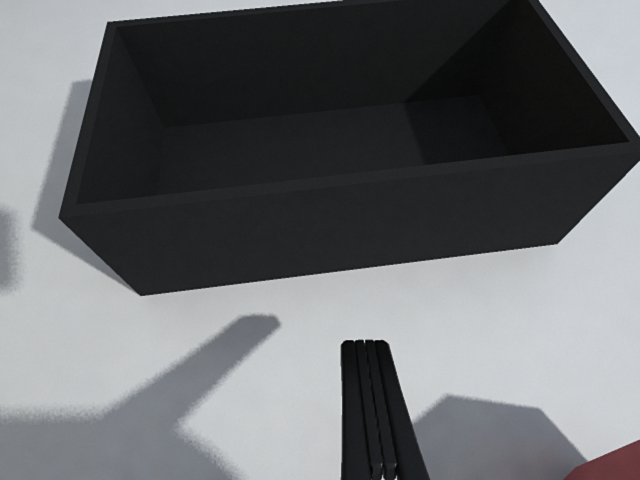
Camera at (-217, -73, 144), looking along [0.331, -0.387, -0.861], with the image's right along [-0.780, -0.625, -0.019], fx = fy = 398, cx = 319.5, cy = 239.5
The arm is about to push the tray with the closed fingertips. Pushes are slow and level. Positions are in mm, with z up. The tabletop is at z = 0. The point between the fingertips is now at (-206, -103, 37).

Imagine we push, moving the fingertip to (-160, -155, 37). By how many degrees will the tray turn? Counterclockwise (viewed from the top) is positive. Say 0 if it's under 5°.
0
